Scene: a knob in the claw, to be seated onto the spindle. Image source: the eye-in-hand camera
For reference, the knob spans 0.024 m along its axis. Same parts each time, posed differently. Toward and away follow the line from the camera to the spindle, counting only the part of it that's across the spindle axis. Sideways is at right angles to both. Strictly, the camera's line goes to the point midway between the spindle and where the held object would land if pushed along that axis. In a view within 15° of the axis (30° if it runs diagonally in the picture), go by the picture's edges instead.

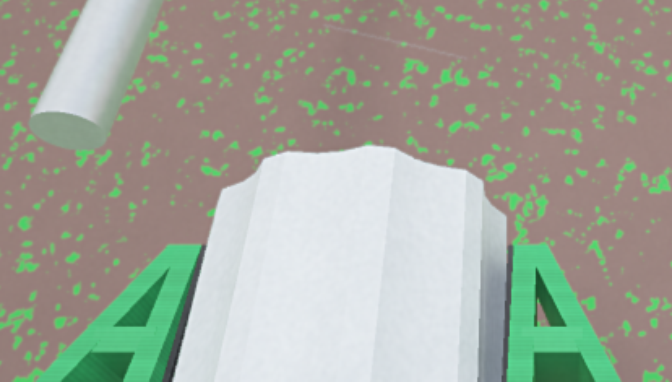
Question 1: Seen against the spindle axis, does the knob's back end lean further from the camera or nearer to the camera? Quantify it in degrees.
1° nearer

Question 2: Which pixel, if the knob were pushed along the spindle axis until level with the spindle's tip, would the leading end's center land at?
(369, 194)

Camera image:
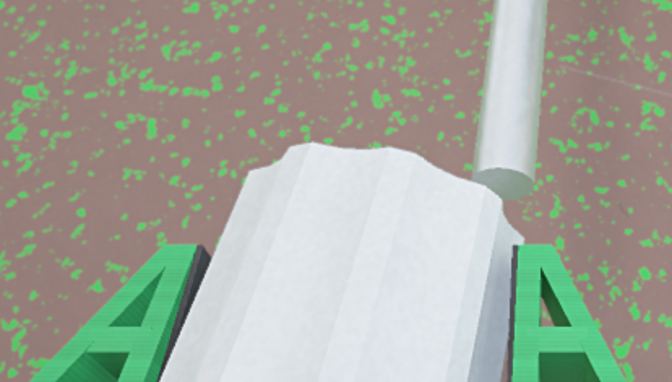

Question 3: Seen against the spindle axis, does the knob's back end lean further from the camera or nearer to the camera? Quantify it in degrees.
0°

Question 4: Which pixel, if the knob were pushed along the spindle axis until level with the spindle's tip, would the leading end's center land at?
(394, 176)

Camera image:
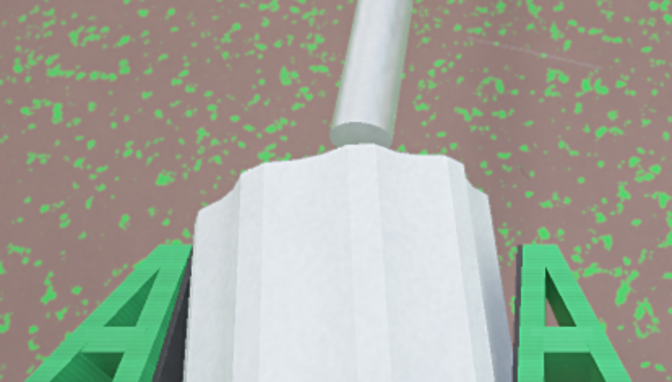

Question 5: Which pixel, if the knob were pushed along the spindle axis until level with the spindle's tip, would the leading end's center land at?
(361, 139)
